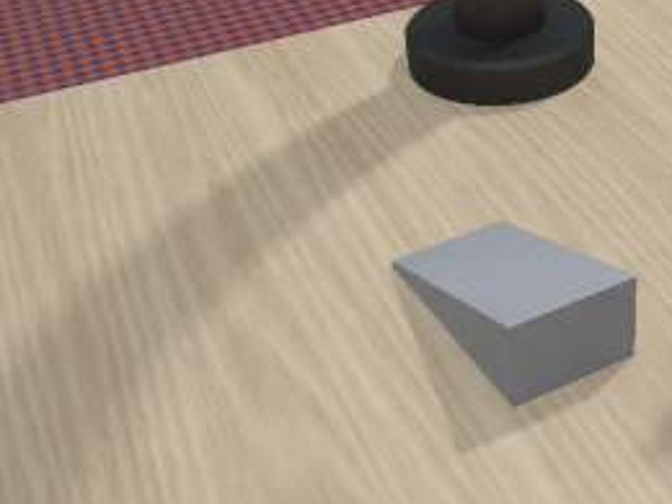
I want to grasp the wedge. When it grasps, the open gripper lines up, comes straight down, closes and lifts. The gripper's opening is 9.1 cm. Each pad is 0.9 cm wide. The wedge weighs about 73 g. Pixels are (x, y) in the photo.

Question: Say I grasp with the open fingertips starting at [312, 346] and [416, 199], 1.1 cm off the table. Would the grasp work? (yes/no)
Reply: no
